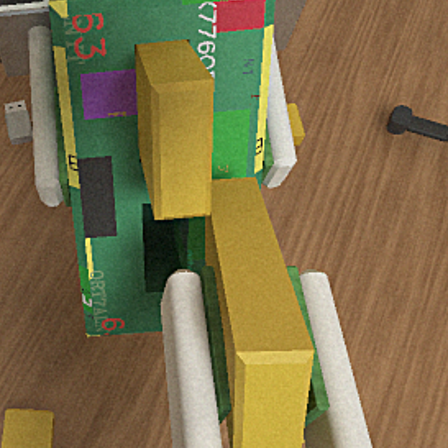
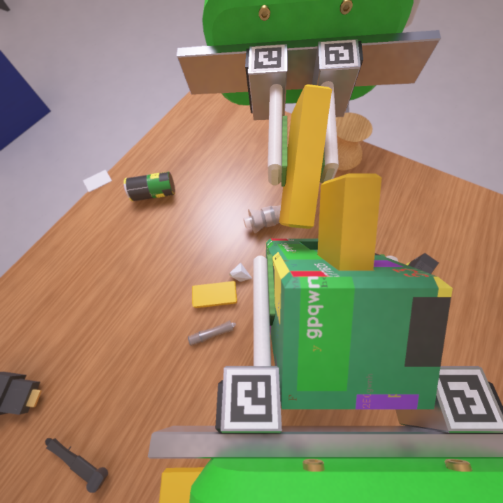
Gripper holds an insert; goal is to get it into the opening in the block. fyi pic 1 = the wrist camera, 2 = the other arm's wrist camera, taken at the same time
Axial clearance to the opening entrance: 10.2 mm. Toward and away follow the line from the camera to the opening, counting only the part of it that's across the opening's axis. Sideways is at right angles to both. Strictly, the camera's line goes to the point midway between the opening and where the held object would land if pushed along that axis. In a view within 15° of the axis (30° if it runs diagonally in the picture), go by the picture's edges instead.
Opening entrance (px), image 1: (165, 248)
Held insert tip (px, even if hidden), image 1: (228, 227)
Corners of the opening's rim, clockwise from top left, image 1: (141, 204), (188, 200), (188, 289), (145, 293)
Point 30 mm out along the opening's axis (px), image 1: (184, 326)
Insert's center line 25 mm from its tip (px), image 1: (244, 298)
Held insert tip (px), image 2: (294, 226)
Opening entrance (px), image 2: (315, 245)
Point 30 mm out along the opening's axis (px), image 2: (318, 183)
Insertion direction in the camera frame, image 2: [0.00, 0.98, 0.18]
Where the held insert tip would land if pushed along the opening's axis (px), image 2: (293, 248)
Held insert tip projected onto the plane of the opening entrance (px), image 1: (219, 205)

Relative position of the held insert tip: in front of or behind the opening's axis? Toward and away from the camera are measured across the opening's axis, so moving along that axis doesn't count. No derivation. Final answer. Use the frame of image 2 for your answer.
In front

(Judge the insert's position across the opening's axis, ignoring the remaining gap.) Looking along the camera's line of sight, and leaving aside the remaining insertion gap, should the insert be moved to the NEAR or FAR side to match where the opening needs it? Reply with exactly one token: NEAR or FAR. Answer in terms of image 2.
FAR

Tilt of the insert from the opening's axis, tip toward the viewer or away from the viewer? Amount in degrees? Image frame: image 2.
3.2° toward

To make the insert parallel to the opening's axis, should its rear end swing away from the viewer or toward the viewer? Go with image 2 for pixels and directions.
Toward

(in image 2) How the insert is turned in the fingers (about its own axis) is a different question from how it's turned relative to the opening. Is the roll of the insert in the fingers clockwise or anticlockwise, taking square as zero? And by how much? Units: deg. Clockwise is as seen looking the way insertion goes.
7.7° anticlockwise

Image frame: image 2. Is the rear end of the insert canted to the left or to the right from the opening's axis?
Right
